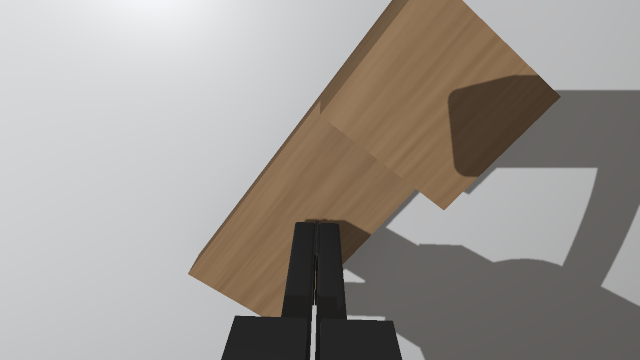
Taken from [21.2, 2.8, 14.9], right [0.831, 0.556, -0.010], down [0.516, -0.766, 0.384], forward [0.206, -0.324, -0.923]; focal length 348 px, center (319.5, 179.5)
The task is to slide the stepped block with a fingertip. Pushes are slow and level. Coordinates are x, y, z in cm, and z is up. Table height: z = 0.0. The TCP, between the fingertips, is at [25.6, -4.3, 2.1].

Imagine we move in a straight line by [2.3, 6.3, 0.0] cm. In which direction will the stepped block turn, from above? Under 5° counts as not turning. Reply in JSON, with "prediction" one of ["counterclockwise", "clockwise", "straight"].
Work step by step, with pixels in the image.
The push goes from [316, 245] to [455, 158].
In the image, it goes mostly right.
The center of mass is at [359, 158]. Projected to the push's height, it's at [361, 163].
The push's line passes below the center of mass.
Pushing right, below the center of mass, turns it counterclockwise.
Answer: {"prediction": "counterclockwise"}
